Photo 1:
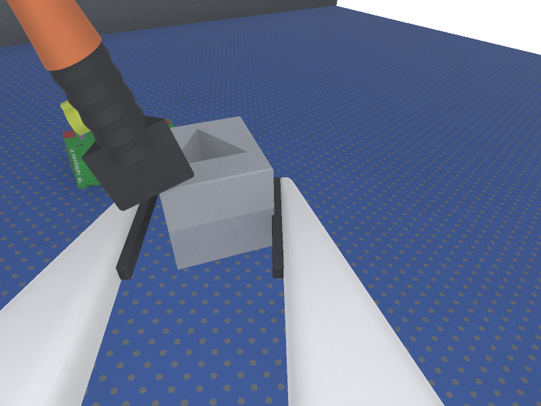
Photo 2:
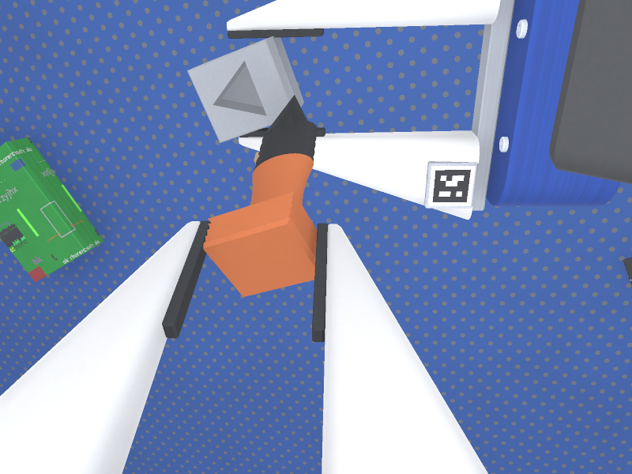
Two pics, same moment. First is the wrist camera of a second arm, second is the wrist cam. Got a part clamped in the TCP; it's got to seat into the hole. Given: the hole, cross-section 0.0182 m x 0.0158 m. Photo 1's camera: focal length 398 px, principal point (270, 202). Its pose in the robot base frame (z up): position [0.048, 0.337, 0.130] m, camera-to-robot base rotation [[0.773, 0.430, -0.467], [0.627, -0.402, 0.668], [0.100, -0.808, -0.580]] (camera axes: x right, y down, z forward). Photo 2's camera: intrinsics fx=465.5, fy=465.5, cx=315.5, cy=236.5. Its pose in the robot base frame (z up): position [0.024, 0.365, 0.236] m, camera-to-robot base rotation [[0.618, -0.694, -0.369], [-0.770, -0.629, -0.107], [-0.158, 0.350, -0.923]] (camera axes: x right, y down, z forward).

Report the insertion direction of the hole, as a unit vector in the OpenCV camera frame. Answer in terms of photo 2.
[0.11, -0.46, 0.88]
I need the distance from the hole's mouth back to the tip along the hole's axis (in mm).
2
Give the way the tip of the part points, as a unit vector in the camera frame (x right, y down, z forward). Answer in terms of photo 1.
[0.30, 0.73, 0.62]
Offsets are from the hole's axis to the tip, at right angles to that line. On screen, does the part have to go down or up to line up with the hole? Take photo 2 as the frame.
Up
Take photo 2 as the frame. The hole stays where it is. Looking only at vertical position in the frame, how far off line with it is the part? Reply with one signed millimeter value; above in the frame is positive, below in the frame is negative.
-7 mm
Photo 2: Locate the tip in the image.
(292, 119)
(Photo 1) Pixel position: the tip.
(156, 183)
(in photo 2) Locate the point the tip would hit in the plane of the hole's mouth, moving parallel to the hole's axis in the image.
(293, 118)
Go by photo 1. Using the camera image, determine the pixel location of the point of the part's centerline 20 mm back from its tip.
(101, 95)
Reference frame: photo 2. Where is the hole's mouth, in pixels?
(241, 94)
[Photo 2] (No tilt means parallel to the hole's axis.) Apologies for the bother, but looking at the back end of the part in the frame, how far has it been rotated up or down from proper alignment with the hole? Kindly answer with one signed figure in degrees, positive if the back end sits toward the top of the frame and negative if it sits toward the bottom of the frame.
-16.2°
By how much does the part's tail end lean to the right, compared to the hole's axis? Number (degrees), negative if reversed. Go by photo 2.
2.0
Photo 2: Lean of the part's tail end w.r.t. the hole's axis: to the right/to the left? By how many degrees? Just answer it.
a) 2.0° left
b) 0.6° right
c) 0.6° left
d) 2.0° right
d
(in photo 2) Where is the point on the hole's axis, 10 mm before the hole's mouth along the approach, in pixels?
(233, 100)
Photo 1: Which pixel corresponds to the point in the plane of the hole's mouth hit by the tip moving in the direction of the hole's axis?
(158, 190)
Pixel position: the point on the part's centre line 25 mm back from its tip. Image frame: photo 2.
(283, 164)
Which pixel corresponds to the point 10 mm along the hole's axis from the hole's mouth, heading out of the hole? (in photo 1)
(199, 109)
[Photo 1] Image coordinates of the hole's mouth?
(205, 148)
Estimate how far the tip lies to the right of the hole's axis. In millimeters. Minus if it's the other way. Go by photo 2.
17
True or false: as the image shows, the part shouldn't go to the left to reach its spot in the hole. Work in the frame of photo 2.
False
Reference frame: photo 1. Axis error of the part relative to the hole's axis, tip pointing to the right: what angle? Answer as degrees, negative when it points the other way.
16.1
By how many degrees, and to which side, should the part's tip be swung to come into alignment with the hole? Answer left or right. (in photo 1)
16.1 degrees, left
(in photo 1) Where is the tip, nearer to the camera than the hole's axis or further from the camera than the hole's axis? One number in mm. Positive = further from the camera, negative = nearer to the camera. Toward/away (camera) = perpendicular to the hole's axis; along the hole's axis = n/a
-14
